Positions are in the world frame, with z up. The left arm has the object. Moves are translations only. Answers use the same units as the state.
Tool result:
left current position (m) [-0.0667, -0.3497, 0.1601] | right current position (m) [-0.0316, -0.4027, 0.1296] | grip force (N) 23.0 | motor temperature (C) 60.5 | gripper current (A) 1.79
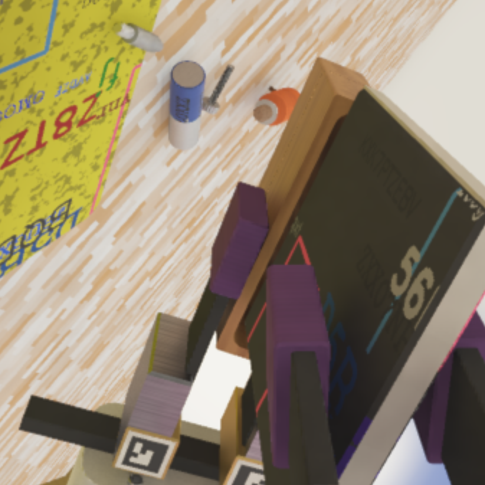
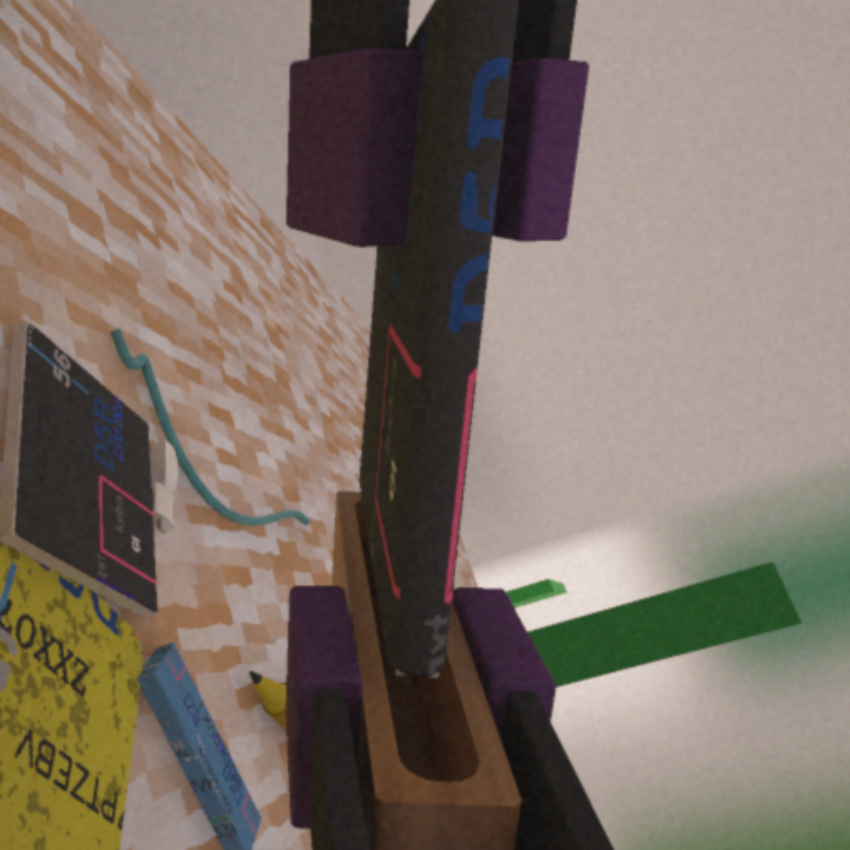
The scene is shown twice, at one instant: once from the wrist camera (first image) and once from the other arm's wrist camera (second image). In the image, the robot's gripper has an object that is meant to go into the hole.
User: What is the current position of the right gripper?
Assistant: [-0.0316, -0.4027, 0.1296]
